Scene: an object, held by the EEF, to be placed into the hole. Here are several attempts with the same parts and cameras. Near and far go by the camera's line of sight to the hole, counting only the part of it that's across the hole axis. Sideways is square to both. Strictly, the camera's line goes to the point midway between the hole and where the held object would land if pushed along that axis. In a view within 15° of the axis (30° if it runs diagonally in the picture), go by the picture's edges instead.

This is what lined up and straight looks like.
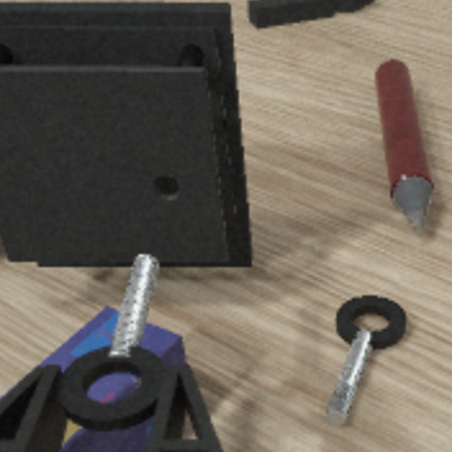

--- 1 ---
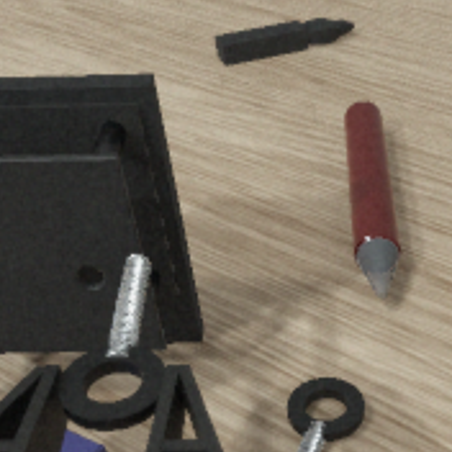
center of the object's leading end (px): (138, 264)
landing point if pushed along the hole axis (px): (139, 261)

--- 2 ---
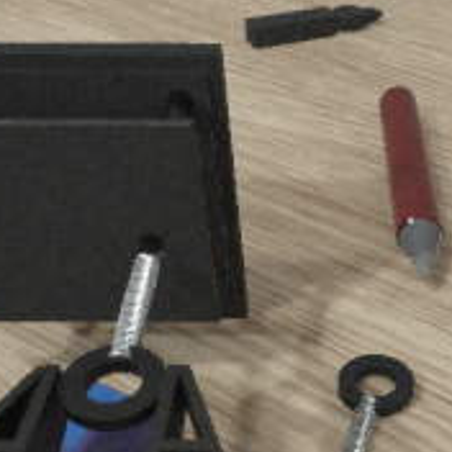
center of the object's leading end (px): (147, 263)
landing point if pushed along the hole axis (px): (152, 246)

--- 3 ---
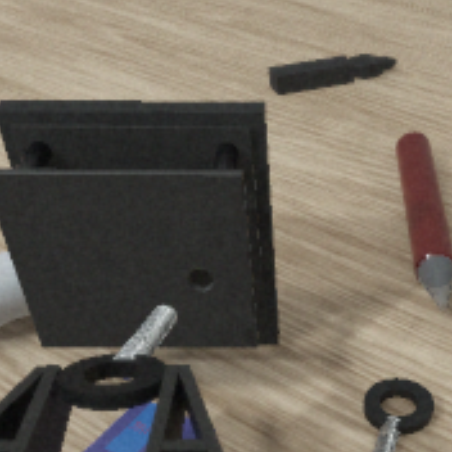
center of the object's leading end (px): (165, 315)
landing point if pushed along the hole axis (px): (177, 268)

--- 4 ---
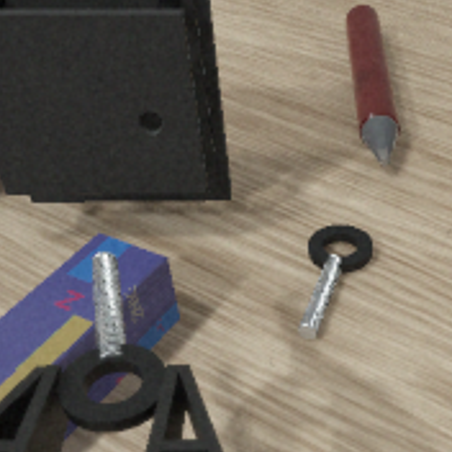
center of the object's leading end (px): (105, 261)
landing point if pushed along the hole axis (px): (142, 113)

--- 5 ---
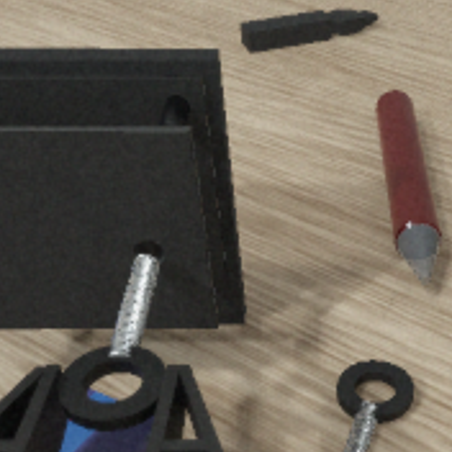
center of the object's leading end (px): (146, 263)
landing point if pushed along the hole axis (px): (149, 253)

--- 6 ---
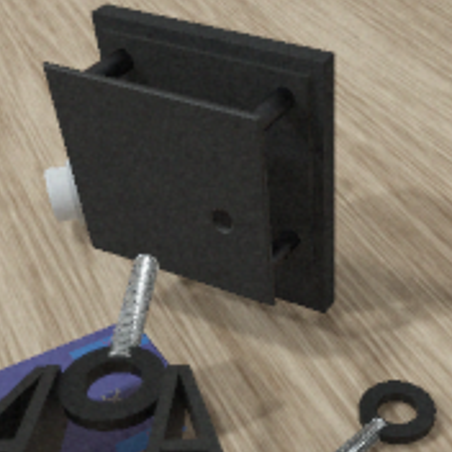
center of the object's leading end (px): (146, 263)
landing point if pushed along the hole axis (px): (213, 202)
